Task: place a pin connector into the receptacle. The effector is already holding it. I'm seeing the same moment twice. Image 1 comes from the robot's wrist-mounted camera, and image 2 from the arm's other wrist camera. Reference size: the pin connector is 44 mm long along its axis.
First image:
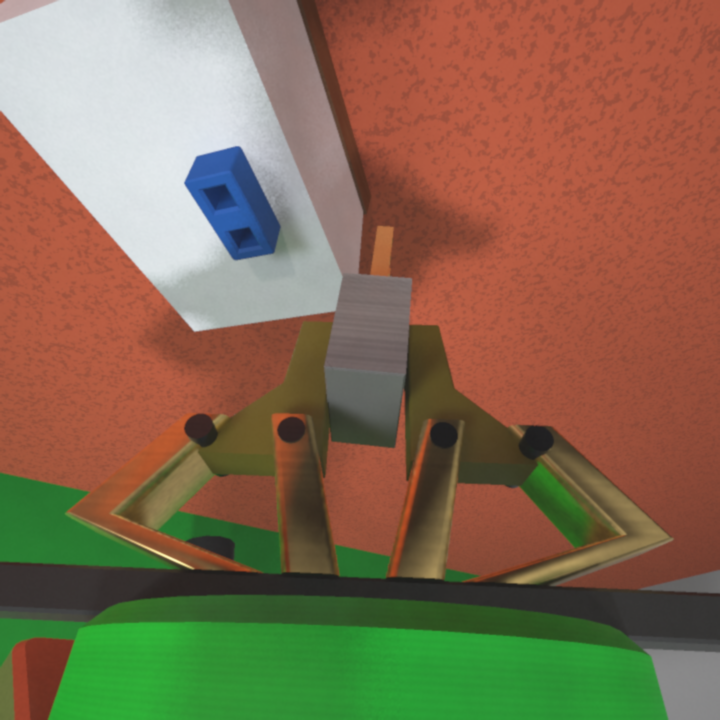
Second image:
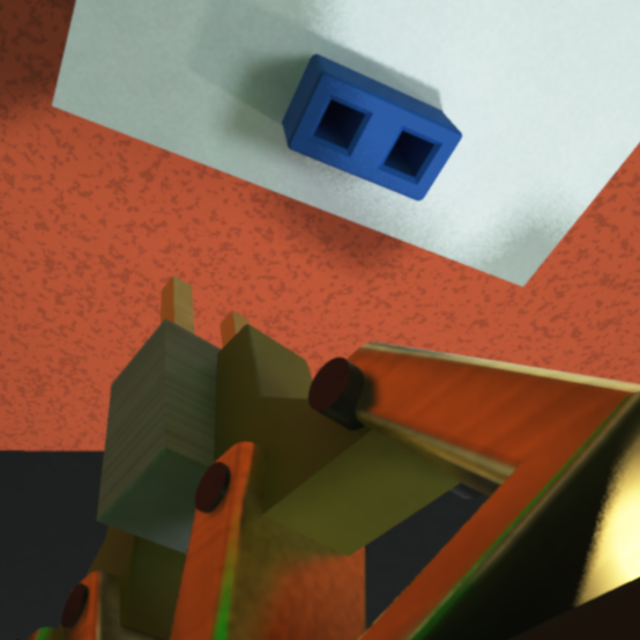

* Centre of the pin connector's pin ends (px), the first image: [383, 253]
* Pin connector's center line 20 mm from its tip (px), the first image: [376, 314]
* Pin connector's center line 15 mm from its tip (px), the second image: [211, 361]
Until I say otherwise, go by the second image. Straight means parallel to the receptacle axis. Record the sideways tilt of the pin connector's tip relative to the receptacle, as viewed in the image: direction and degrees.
Left, 4.3°
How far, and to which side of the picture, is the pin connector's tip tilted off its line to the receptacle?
4.3° to the left
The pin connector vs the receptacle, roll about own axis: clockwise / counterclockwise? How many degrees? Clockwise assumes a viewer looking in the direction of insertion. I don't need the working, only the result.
15.5 degrees clockwise
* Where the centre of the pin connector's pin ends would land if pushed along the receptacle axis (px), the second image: [206, 290]
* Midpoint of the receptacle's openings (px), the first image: [232, 221]
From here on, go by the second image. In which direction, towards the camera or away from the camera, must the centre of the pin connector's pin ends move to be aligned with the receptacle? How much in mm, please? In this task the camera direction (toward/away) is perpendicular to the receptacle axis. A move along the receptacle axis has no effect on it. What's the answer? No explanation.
20.4 mm towards
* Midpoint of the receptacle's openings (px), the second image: [375, 141]
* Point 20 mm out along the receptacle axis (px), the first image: [211, 280]
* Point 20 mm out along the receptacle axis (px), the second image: [407, 199]
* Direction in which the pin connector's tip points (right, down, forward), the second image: [-0.10, -0.58, 0.81]
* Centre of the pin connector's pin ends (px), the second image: [206, 305]
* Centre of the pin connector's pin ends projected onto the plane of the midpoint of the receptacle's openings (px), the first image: [384, 241]
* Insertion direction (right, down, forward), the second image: [-0.03, -0.60, 0.80]
